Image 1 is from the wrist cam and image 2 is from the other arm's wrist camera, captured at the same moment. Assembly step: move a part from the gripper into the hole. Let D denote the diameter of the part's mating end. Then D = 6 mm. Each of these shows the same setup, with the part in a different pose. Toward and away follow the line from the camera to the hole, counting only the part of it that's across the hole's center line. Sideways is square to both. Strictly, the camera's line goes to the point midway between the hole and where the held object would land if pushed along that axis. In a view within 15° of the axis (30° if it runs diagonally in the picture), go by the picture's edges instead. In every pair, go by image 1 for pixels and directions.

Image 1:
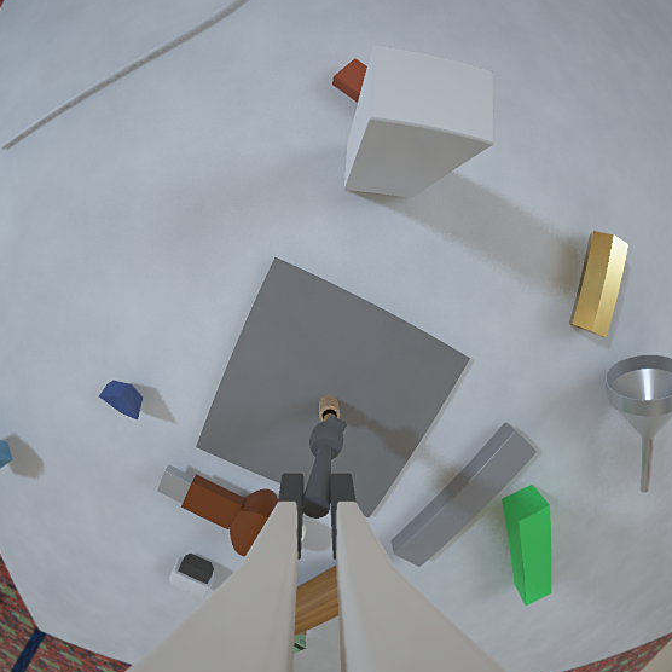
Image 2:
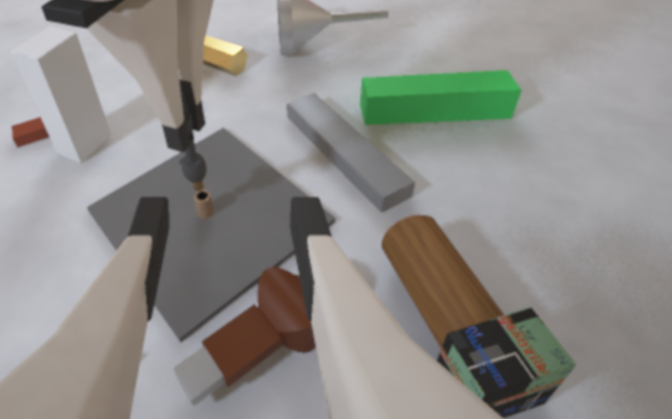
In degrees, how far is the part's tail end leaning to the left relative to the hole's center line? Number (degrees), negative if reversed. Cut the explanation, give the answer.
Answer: 6.4
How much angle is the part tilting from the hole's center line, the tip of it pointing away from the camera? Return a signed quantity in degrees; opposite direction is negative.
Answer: -3.0
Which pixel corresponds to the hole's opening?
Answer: [329, 415]
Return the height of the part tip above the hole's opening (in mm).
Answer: 6.9 mm

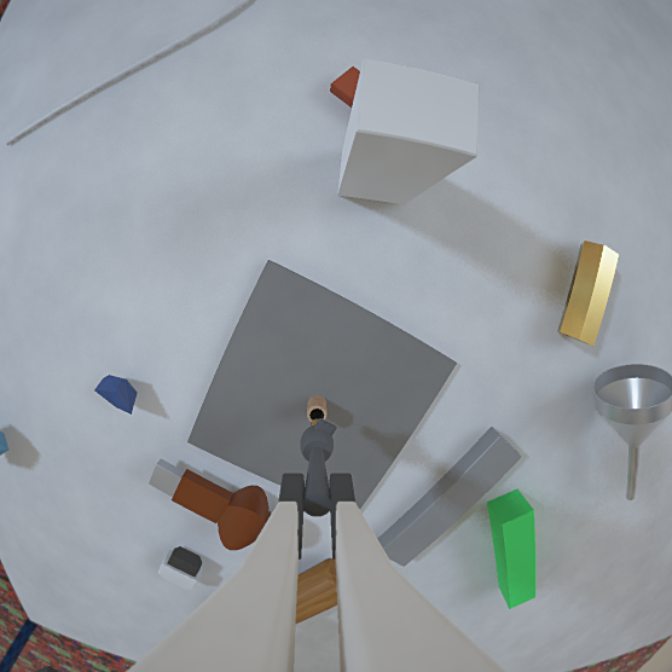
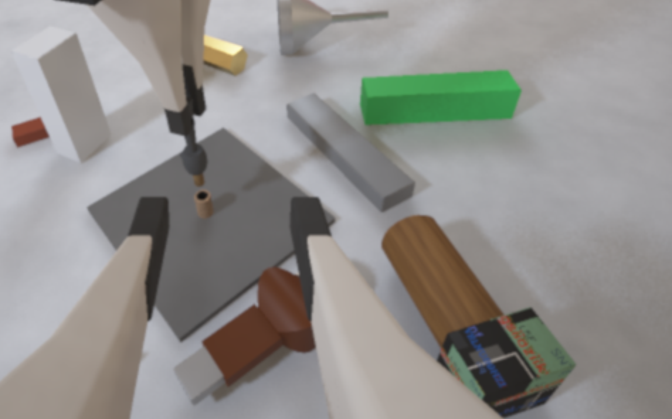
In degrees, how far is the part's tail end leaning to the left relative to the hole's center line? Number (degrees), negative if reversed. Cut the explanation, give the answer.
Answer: 0.0
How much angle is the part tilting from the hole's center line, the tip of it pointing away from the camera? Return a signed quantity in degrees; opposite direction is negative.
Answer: 0.0
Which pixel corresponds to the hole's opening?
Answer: [316, 415]
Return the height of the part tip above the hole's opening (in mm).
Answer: 11.2 mm

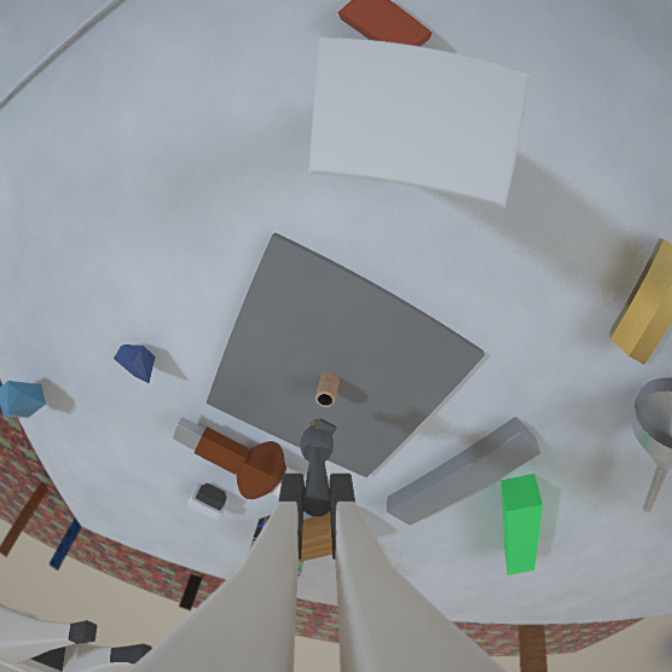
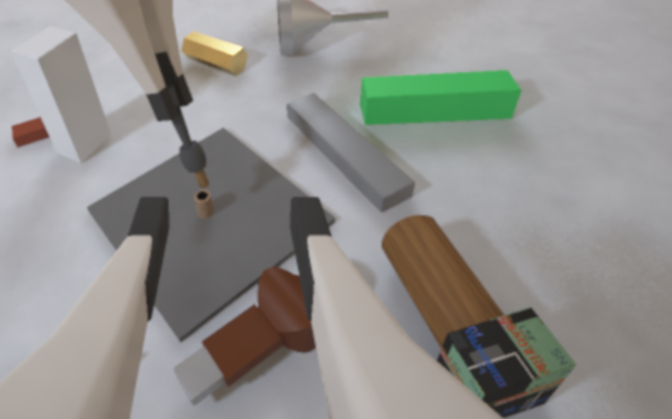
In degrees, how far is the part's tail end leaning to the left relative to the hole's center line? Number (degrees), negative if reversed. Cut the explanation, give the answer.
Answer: -5.8
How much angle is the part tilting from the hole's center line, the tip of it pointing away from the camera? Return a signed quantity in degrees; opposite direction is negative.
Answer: 21.1
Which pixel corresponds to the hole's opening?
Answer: [325, 399]
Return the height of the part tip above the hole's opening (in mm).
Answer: 12.7 mm

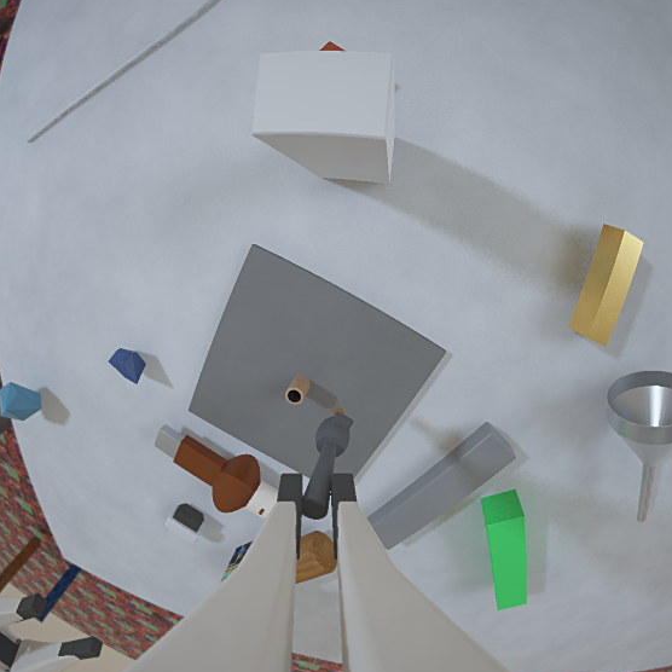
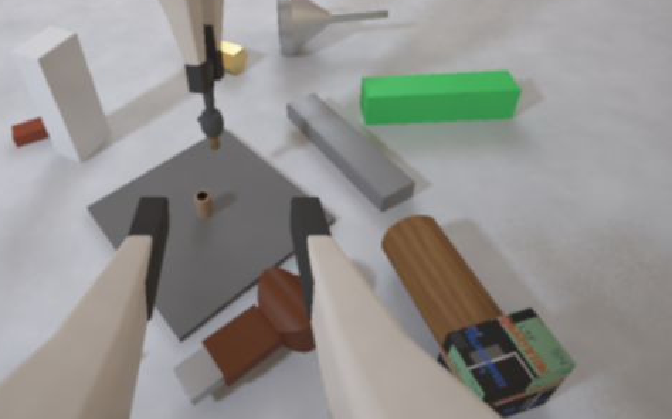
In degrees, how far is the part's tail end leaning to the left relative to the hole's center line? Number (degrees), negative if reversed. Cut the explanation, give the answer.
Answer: -1.4
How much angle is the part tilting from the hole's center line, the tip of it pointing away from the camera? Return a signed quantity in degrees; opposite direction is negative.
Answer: -0.6
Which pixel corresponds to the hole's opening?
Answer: [294, 396]
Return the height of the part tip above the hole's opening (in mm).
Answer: 16.7 mm

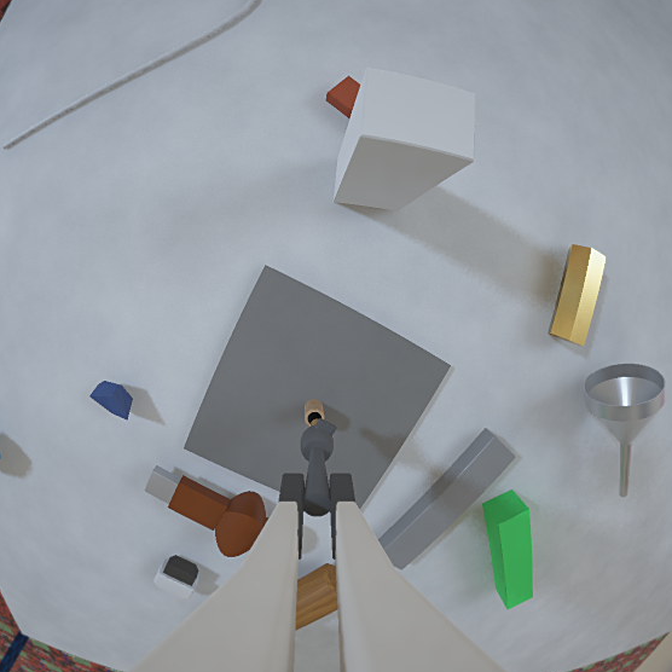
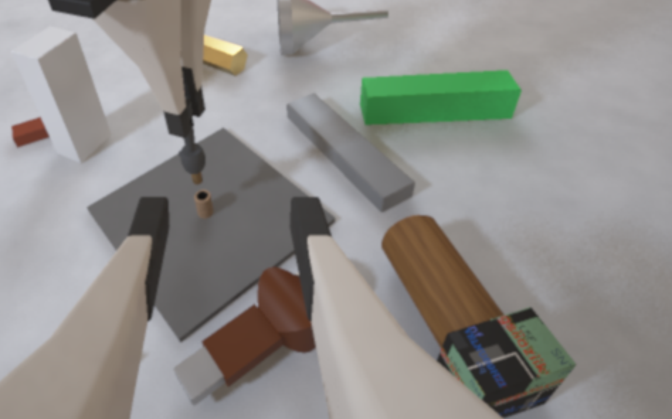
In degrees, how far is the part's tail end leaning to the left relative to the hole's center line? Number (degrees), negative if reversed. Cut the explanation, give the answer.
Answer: 2.3
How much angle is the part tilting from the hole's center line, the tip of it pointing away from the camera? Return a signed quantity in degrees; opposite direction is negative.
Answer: -1.7
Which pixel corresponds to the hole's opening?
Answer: [314, 418]
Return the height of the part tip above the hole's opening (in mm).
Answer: 11.7 mm
